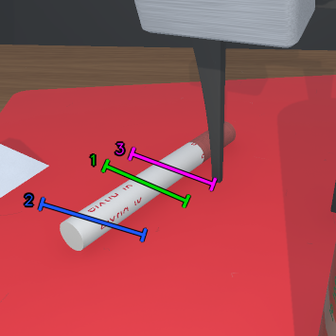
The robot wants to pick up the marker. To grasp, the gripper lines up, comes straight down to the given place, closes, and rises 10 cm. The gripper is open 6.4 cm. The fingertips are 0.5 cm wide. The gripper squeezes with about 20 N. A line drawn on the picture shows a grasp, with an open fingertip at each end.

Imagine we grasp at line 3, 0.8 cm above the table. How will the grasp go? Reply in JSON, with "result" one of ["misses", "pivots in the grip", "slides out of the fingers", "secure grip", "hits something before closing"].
{"result": "secure grip"}
